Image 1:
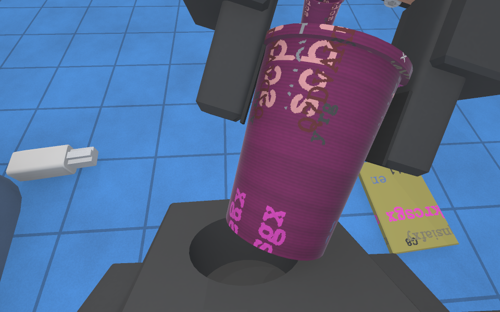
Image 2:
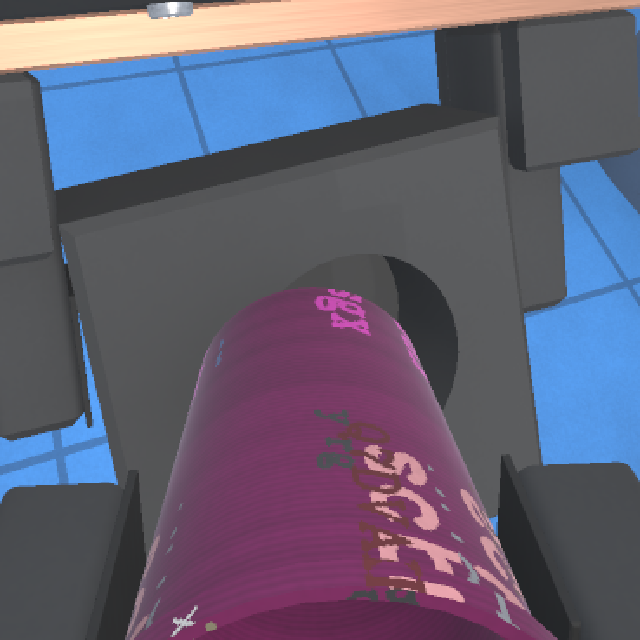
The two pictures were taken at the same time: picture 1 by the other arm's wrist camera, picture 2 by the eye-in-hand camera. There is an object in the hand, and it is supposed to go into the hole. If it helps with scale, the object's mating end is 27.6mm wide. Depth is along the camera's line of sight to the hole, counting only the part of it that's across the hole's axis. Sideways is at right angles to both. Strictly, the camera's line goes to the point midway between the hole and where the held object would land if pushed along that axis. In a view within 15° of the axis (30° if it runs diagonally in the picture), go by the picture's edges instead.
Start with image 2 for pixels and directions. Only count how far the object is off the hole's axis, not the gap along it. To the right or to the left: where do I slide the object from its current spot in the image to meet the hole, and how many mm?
To the right, 5.9 mm
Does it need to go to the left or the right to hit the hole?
right
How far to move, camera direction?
5.7 mm away from the camera.
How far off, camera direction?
5.7 mm too close to the camera.
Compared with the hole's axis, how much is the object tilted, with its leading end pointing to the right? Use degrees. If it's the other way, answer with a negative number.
19
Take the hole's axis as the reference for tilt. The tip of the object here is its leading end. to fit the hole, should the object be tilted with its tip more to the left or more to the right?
left
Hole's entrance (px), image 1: (245, 242)
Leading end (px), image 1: (274, 229)
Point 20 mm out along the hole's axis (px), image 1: (243, 176)
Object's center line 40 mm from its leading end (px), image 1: (321, 86)
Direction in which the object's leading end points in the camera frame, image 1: [-0.29, 0.95, 0.11]
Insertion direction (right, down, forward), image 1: [0.02, 0.97, 0.26]
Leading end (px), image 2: (310, 388)
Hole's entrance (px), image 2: (355, 368)
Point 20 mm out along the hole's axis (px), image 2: (428, 443)
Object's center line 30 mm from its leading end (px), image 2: (325, 596)
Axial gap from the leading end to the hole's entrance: 4.8 mm
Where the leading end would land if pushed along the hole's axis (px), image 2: (297, 372)
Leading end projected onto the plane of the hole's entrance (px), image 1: (274, 244)
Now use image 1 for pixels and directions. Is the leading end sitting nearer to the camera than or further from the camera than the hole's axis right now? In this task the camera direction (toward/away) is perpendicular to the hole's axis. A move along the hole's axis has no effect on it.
Nearer
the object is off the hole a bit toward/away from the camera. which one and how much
toward, 1.0 mm
